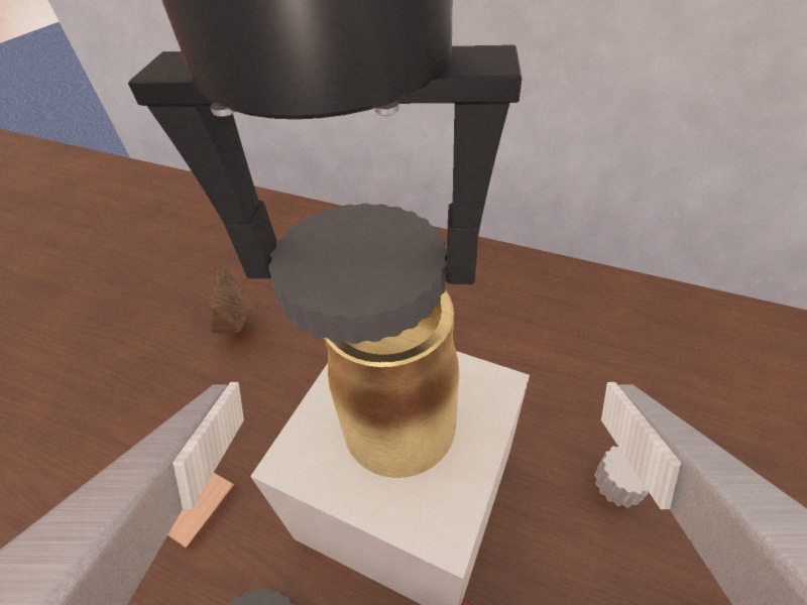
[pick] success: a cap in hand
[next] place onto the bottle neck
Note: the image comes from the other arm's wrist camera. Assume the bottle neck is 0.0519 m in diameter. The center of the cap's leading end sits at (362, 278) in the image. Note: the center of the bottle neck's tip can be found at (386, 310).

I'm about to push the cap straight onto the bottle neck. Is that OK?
Not yet. Move the cap 7.4 mm right and 4.8 mm away from the camera. Then push it straight on.
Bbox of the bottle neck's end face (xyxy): [323, 266, 451, 362]
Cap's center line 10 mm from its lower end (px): (359, 256)
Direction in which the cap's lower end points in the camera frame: [0.02, 0.71, 0.70]
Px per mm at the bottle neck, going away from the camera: 1.9
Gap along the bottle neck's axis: 23.0 mm
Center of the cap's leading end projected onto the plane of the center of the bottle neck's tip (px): (369, 322)
